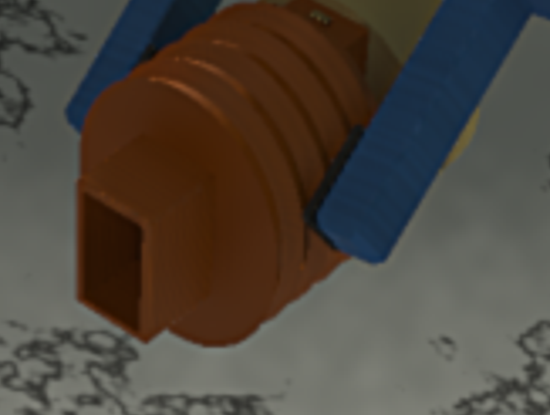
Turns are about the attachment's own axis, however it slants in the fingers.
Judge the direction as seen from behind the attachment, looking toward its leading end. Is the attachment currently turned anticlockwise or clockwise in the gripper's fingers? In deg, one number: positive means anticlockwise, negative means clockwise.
+9
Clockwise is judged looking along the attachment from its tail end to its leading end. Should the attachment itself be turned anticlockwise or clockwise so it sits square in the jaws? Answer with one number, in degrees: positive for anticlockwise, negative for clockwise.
-9
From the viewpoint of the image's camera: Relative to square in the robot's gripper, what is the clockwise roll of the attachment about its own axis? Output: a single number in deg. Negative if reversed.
+9
